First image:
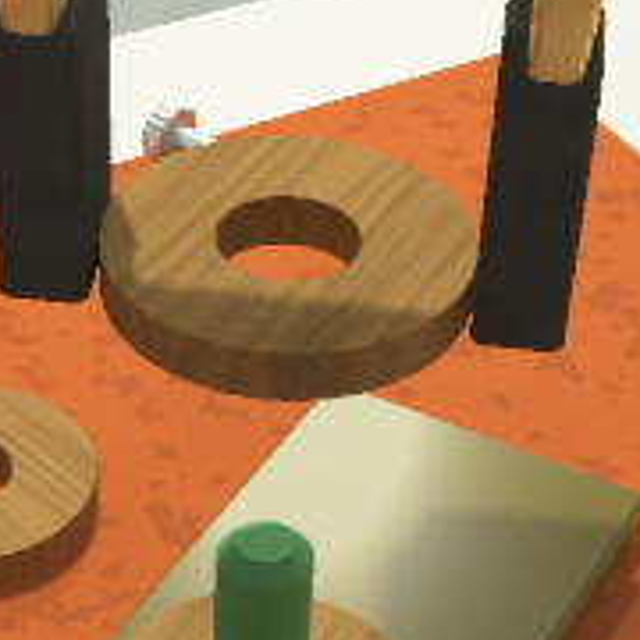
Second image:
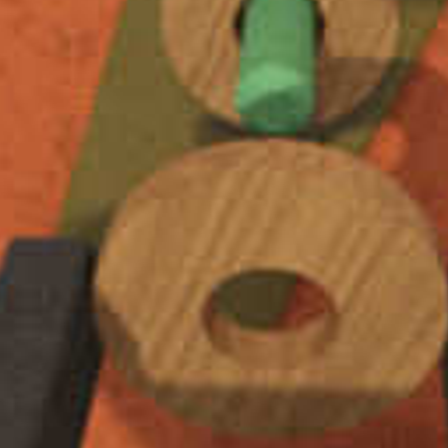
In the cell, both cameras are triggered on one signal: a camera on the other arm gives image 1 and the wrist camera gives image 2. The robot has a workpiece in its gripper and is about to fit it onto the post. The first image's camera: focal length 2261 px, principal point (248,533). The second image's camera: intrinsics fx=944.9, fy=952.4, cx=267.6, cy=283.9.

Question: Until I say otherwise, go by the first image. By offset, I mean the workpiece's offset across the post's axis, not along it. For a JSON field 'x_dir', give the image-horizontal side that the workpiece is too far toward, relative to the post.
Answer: right

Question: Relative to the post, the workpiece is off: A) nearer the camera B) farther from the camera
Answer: A

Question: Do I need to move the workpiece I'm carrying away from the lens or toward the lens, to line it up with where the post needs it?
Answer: I need to move it away from the lens.
